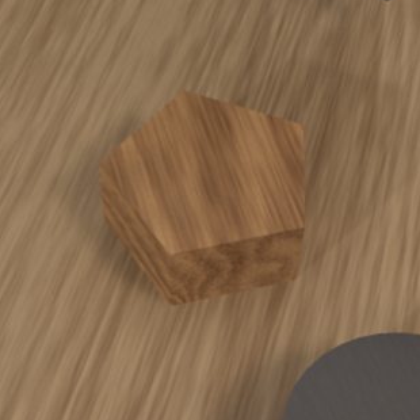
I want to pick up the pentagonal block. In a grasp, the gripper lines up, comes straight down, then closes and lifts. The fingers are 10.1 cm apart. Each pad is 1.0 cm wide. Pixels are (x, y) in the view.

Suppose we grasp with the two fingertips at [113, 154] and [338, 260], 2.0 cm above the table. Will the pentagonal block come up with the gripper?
Yes
